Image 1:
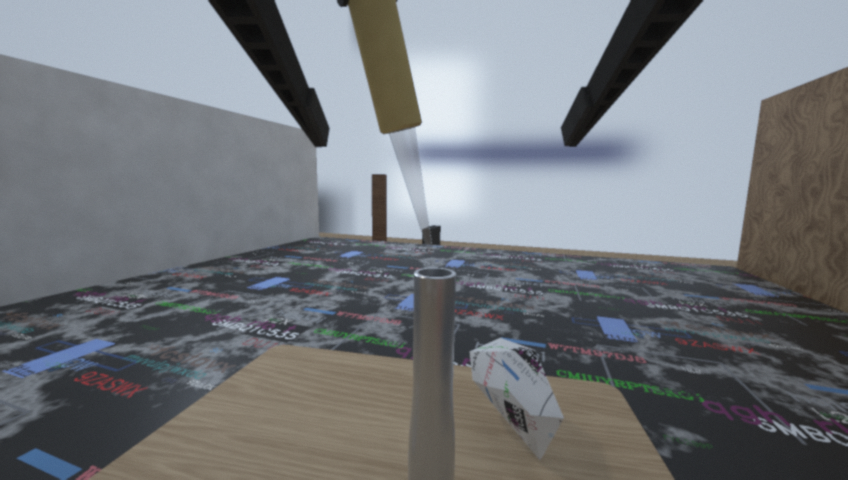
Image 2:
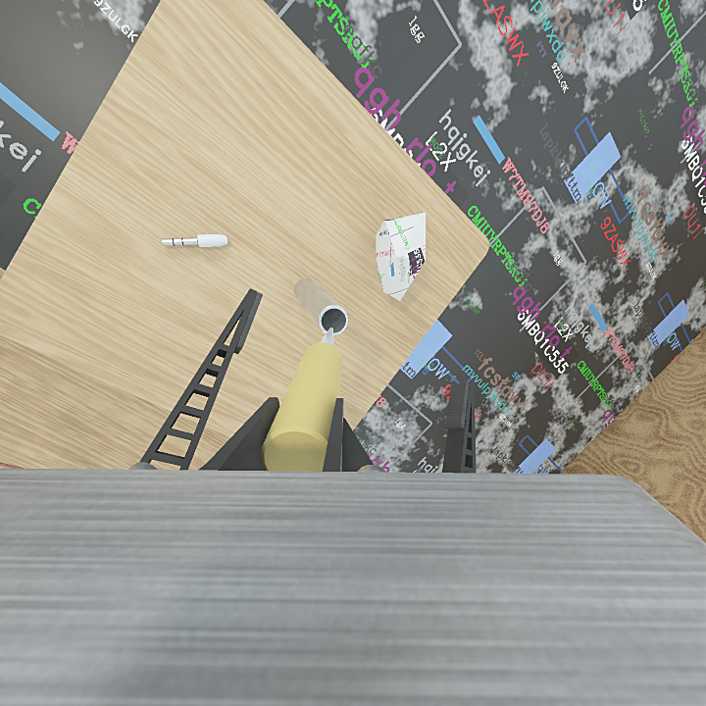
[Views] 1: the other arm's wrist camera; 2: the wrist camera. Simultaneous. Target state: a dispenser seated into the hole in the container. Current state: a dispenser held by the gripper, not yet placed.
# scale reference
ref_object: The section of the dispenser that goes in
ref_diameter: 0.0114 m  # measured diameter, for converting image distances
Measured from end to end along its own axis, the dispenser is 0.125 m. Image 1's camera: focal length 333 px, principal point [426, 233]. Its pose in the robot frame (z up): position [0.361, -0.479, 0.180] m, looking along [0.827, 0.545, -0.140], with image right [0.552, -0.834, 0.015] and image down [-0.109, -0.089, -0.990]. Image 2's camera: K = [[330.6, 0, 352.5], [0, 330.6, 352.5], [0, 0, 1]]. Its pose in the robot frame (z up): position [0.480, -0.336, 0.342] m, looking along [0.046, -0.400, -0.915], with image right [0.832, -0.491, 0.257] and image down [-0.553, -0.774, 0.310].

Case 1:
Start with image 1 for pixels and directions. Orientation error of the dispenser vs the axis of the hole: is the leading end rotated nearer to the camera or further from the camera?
Further
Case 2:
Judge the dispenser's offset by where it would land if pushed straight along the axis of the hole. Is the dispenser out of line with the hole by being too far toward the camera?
Yes
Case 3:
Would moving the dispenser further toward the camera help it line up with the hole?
No
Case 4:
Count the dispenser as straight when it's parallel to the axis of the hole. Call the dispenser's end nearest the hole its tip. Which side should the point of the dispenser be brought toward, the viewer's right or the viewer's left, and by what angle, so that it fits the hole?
The viewer's left, 13°
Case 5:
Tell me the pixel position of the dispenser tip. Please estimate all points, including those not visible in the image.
[430, 252]
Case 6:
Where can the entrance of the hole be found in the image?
[434, 272]
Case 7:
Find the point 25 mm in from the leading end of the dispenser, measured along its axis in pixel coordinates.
[418, 199]
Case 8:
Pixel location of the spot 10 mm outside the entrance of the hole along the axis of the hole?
[435, 251]
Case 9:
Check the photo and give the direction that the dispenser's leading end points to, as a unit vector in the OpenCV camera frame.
[0.22, 0.94, 0.26]
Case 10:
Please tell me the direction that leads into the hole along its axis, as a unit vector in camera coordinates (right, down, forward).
[-0.01, 0.99, 0.14]
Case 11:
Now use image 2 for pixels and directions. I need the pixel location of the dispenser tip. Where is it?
[331, 329]
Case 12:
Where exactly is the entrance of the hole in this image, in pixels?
[333, 320]
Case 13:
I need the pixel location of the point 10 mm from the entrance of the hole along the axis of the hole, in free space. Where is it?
[337, 324]
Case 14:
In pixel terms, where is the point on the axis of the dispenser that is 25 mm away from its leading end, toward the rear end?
[328, 341]
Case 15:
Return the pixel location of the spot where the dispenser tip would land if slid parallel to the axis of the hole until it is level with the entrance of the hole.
[328, 325]
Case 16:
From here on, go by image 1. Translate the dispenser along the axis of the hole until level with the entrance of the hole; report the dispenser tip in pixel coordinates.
[430, 274]
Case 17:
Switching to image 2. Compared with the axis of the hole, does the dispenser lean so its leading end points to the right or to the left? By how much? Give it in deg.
15 degrees right
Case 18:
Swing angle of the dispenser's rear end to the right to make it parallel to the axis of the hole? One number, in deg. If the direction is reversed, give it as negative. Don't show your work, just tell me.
+15
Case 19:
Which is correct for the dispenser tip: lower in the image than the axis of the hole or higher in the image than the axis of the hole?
Lower
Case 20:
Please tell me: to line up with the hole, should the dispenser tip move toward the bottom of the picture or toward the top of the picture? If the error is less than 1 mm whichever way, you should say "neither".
Up
